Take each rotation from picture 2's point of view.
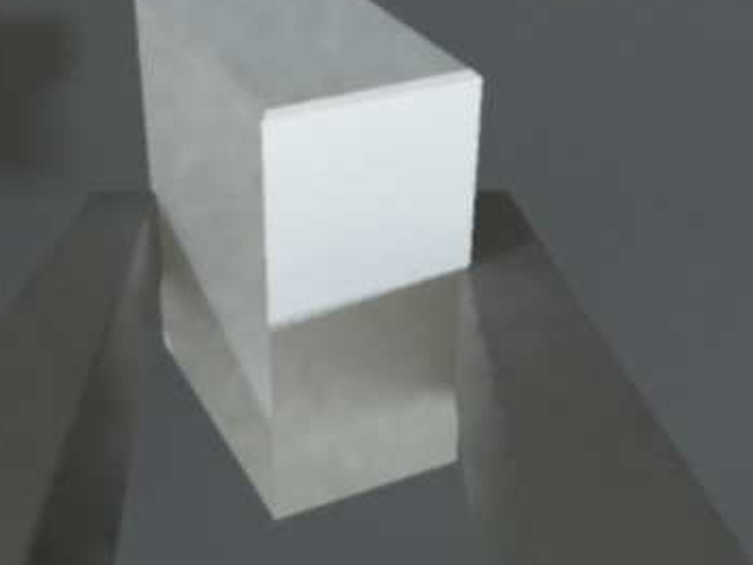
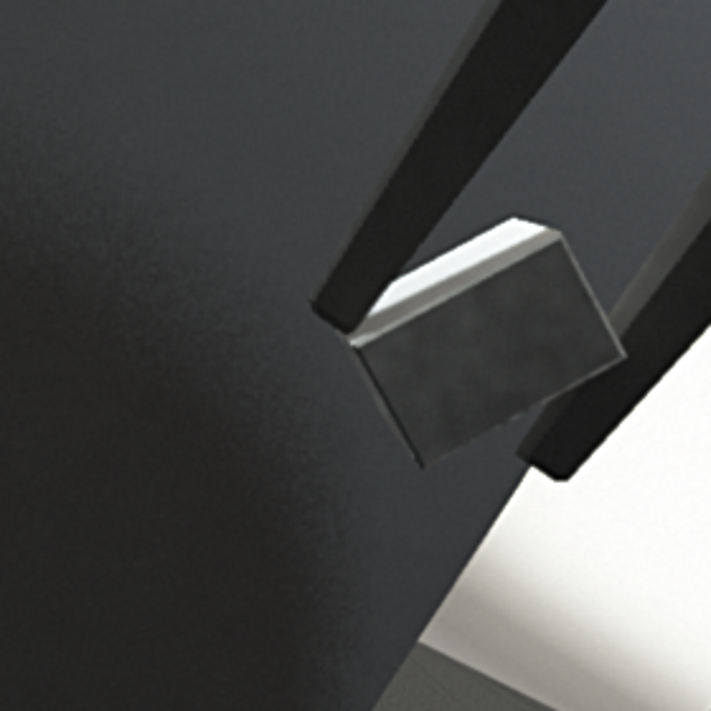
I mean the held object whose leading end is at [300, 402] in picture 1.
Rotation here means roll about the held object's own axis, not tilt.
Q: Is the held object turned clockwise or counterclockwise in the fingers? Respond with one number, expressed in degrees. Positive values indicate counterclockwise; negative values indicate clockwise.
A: -25
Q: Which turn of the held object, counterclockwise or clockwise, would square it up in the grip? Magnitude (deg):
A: counterclockwise, 25°
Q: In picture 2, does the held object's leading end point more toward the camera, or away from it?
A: toward
